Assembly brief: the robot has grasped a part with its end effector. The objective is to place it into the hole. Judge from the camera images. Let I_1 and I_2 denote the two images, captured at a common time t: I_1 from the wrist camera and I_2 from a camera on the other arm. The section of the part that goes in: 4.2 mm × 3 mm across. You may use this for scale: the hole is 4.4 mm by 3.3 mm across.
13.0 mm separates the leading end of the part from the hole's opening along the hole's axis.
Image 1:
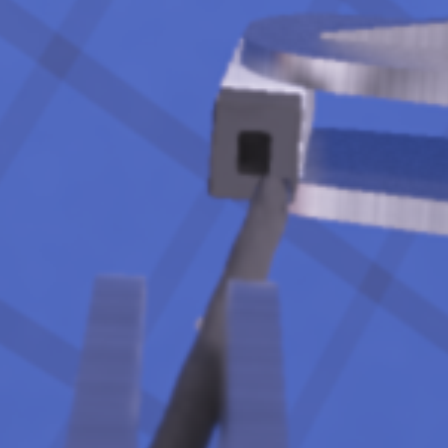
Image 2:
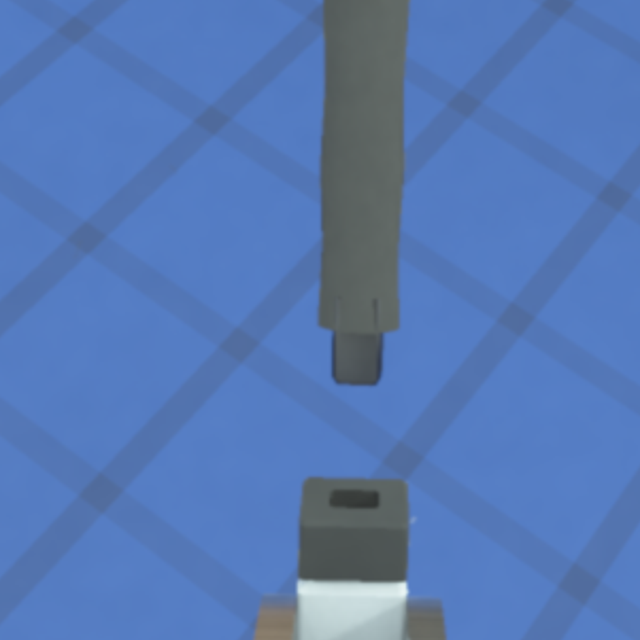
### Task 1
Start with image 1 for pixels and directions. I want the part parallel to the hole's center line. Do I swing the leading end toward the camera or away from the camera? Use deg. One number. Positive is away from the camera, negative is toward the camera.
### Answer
1

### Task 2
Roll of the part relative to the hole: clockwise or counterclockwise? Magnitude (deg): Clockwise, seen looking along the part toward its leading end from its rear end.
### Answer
Clockwise, 4°

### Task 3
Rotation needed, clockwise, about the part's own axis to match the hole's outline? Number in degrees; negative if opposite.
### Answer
-4

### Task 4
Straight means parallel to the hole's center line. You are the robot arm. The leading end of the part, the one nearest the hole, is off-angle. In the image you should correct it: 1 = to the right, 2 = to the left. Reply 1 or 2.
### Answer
2

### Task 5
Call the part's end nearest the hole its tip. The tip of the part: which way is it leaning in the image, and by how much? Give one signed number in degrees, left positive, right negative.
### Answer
-2°

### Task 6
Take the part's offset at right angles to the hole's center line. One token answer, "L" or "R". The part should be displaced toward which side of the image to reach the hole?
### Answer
L

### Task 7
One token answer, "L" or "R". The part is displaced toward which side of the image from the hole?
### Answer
R
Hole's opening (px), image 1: (254, 153)
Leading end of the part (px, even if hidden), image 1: (274, 197)
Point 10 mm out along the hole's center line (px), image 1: (244, 183)
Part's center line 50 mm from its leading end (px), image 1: (188, 423)
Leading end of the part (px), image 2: (357, 379)
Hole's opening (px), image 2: (354, 498)
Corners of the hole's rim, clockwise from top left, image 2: (330, 489), (379, 490), (379, 508), (329, 507)
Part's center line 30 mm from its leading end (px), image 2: (365, 27)
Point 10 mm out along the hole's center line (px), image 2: (358, 396)
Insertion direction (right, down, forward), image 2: [-0.04, 0.95, 0.31]
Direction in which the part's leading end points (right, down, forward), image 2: [-0.03, 0.96, 0.27]
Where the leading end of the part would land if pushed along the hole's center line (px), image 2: (352, 515)
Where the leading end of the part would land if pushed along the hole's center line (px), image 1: (284, 157)

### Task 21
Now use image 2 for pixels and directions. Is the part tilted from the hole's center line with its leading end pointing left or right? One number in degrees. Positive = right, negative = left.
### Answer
0
